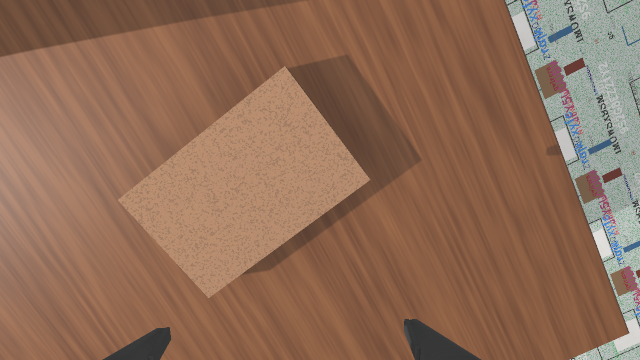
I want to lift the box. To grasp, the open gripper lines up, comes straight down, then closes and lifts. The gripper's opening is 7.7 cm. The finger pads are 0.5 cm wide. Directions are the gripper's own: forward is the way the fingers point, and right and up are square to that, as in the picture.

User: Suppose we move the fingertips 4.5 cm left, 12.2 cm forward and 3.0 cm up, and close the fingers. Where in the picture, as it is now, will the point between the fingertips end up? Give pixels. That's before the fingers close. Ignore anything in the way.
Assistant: (223, 168)

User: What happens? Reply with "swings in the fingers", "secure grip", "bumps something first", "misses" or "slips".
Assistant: bumps something first

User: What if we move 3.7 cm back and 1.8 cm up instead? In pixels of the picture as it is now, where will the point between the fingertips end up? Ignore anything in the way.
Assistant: (275, 357)

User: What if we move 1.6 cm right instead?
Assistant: (337, 327)
